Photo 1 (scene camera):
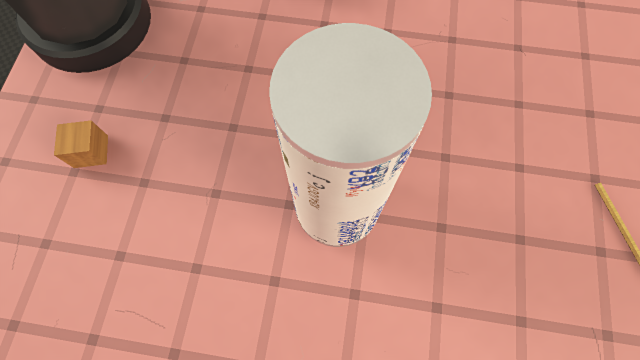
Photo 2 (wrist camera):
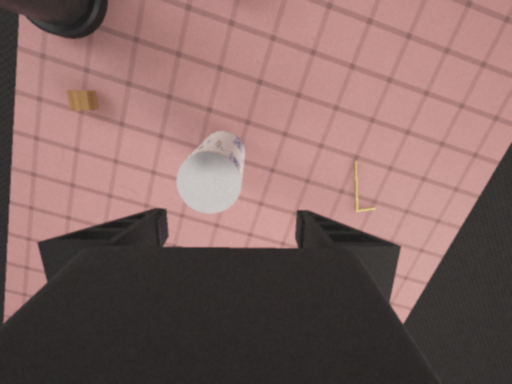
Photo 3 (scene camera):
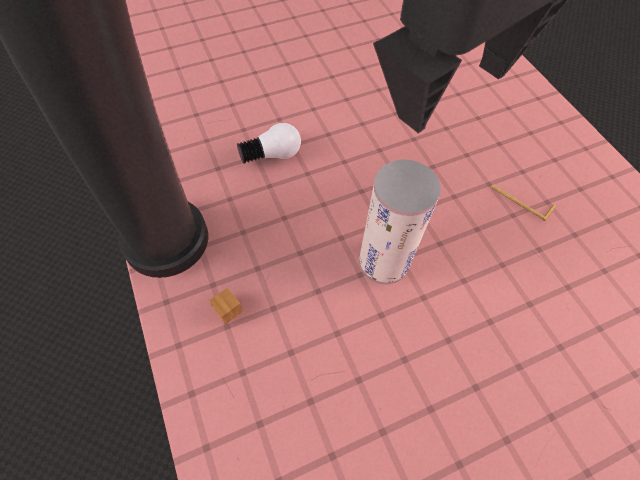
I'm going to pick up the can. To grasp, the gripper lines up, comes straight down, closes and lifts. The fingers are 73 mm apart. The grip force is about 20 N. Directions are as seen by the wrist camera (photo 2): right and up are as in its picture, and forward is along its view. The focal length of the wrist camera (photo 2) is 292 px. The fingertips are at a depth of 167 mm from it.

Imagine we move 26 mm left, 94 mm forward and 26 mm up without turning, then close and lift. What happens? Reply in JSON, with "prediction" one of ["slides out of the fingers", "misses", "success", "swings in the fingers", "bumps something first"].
{"prediction": "success"}

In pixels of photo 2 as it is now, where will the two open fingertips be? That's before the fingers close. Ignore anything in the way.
(170, 182) and (252, 183)

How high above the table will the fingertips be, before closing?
114 mm

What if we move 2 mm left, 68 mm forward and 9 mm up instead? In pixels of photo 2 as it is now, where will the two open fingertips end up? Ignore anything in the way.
(191, 202) and (281, 203)

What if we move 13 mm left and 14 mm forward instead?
(153, 220) and (271, 221)
